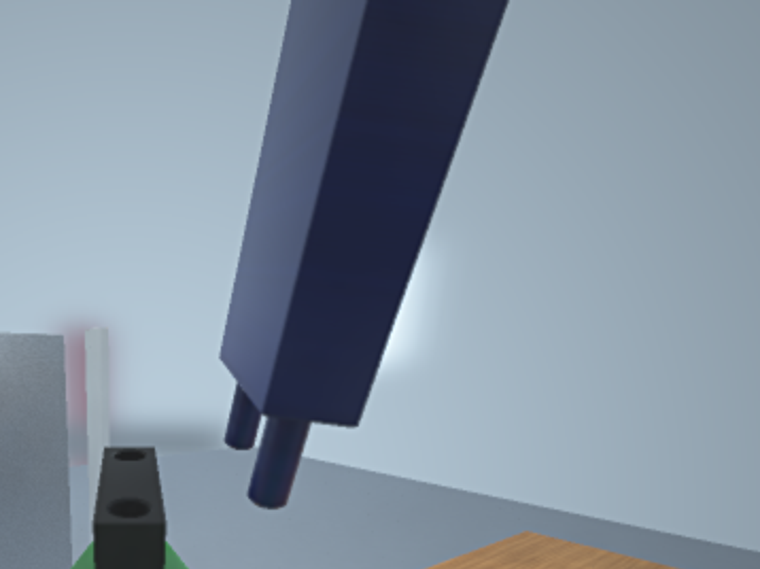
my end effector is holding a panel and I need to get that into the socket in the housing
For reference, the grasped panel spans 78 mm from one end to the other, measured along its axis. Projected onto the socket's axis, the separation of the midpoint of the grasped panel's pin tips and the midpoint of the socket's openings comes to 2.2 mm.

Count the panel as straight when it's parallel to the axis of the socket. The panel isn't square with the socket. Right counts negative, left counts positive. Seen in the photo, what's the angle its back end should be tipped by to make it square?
7°

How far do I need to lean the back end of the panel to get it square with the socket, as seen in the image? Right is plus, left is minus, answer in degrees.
-7°

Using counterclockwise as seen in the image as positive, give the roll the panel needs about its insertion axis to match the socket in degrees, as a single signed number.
2

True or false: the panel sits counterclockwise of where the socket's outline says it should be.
False.

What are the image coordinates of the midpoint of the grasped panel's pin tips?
(250, 470)

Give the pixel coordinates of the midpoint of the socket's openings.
(129, 477)

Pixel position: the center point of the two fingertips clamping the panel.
(365, 23)

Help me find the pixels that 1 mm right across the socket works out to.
5.9

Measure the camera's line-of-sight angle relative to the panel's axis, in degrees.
70°

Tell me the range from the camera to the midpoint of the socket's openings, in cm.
8.0 cm

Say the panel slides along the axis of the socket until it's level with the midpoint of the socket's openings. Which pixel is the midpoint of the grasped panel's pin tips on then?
(248, 483)
